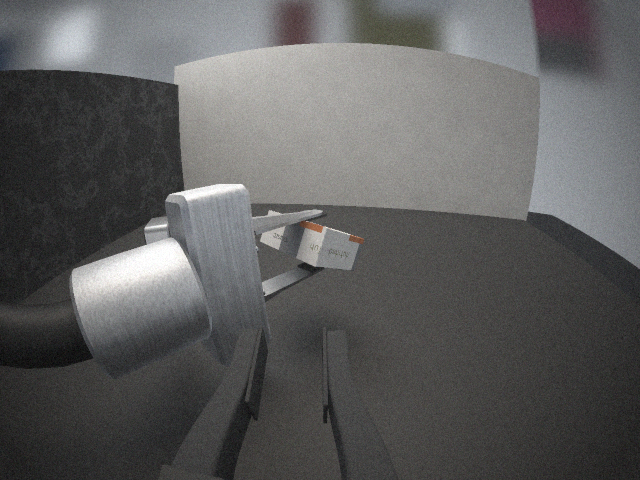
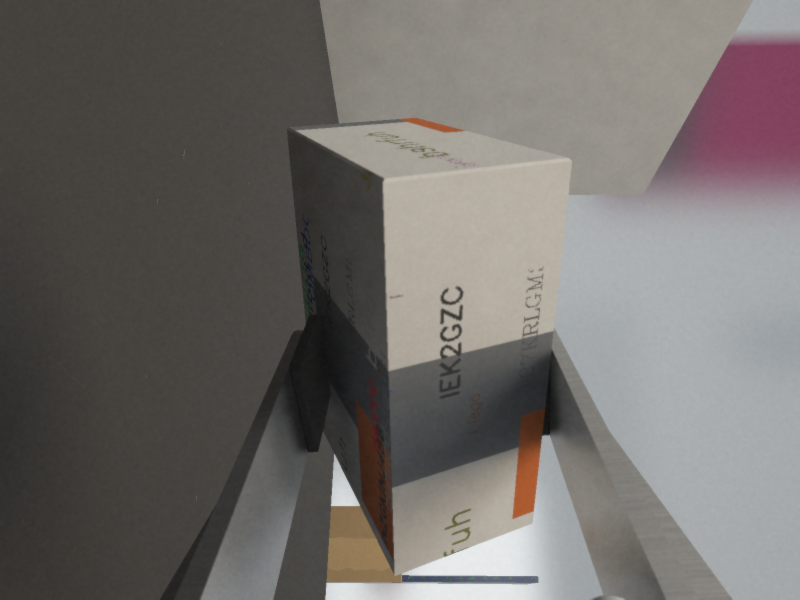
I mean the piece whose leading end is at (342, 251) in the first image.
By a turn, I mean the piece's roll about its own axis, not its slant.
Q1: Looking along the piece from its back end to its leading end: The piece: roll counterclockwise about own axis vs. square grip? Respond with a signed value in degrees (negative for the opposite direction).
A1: +24

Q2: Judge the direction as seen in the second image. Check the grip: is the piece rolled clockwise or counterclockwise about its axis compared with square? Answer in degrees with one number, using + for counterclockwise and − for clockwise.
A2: +24

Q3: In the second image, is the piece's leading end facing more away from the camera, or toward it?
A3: away
